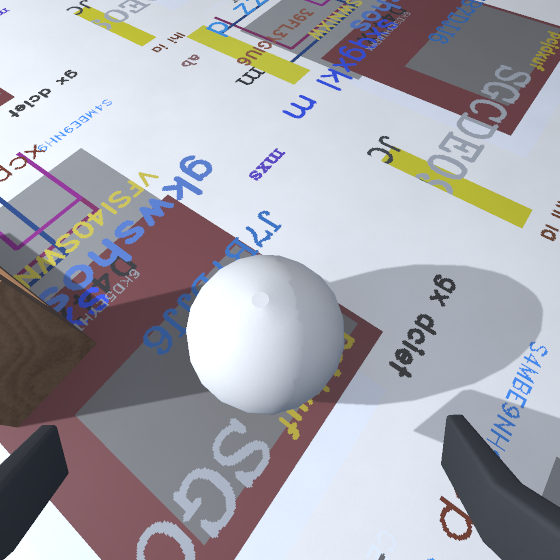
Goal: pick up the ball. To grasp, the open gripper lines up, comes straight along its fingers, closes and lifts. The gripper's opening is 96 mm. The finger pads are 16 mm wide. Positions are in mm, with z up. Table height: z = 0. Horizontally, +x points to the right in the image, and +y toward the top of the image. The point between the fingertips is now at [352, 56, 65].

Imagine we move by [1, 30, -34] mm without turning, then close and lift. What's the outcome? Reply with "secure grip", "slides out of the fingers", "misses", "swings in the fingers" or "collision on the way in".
secure grip

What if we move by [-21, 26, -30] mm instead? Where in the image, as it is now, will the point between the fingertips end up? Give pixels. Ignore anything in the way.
[202, 371]

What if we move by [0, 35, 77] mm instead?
[194, 48]

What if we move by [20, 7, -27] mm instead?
[322, 427]

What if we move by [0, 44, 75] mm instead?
[206, 28]
